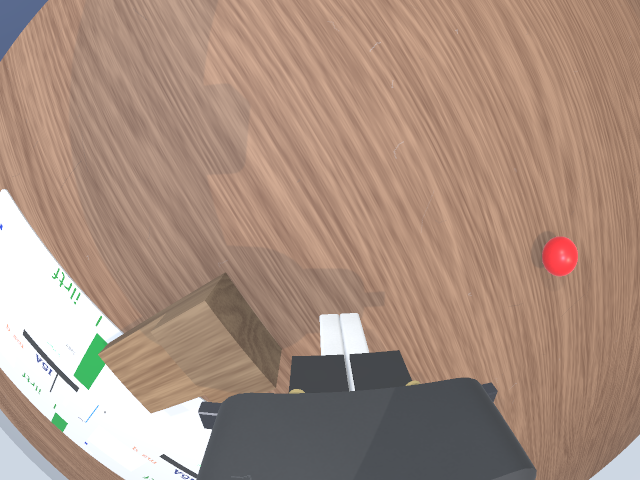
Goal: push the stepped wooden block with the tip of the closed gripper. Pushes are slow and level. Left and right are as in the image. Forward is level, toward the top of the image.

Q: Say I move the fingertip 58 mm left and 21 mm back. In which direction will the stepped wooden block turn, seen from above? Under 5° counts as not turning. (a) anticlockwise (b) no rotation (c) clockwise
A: b

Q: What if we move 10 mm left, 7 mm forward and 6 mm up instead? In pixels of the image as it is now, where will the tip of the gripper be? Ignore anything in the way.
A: (318, 315)

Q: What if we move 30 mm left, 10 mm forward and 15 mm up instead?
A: (273, 318)
